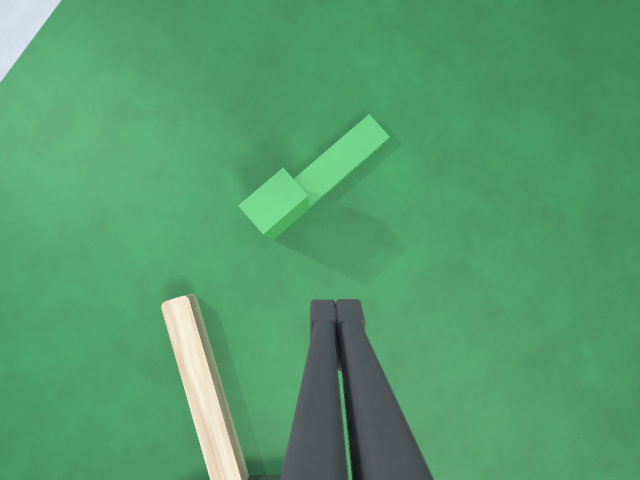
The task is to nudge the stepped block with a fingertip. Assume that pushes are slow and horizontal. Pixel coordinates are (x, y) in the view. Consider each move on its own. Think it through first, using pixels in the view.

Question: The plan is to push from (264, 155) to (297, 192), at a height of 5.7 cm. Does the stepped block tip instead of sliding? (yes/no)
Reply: Center of mass: (294, 194)
The push is 5.7 cm up, and the edge of the base is 1.4 cm past the center of mass.
Tipping takes table friction over about 0.2, and most tables have more.
Answer: yes

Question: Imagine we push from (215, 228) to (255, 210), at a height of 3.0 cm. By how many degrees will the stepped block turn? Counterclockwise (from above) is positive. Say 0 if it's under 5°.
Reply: Center of mass: (294, 194)
The line of the push goes through the center of mass.
That leaves almost no lever to turn it.
Answer: 0
